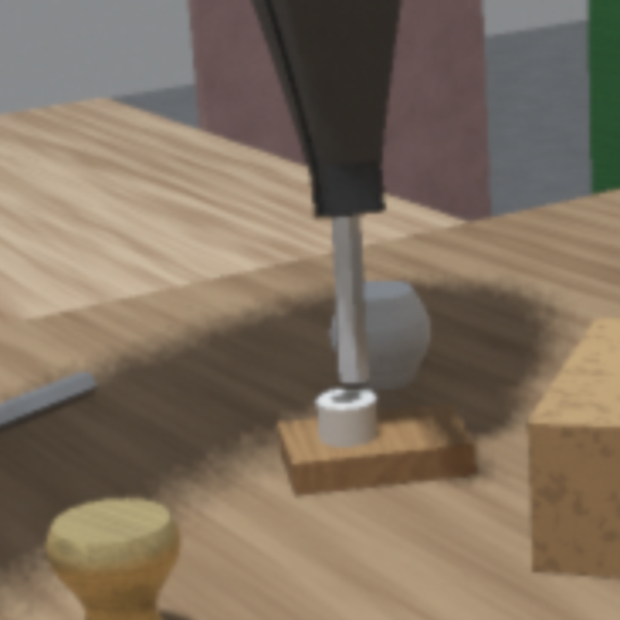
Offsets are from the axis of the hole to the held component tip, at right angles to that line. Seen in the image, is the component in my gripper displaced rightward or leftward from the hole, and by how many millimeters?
Rightward, 2.4 mm
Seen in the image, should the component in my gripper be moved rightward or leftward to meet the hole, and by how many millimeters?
Leftward, 2.4 mm
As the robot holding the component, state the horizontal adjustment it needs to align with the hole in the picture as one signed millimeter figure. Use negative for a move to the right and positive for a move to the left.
+2.4 mm
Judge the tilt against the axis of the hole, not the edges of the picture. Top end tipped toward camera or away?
away
